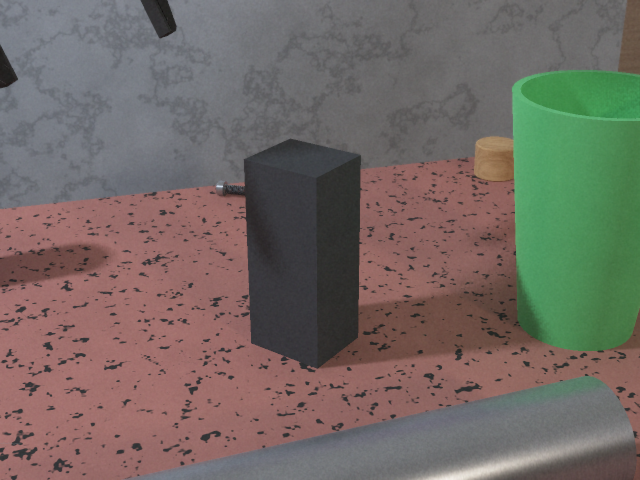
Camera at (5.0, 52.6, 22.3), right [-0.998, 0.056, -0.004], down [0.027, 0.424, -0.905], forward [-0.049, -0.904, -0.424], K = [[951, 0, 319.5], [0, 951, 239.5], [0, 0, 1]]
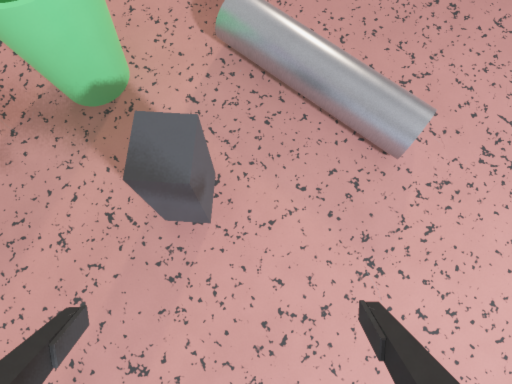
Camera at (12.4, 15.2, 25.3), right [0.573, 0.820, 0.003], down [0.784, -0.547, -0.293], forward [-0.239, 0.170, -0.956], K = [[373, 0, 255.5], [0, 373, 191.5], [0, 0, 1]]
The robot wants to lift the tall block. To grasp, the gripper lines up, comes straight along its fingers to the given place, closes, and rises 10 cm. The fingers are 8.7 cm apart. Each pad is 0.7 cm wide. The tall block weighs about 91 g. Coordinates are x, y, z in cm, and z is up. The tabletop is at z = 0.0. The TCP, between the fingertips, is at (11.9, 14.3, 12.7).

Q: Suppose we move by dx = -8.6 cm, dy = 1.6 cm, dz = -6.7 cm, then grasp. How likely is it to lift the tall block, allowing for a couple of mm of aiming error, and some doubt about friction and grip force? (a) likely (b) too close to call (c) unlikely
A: a

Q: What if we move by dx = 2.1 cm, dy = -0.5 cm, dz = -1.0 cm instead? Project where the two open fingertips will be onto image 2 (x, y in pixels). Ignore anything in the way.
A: (116, 377) and (378, 372)

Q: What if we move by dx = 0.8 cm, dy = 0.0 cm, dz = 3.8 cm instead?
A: (31, 352) and (429, 344)

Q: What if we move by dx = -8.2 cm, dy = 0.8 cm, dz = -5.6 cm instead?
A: (74, 167) and (241, 164)

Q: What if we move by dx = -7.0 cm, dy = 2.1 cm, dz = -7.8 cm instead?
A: (121, 185) and (272, 182)
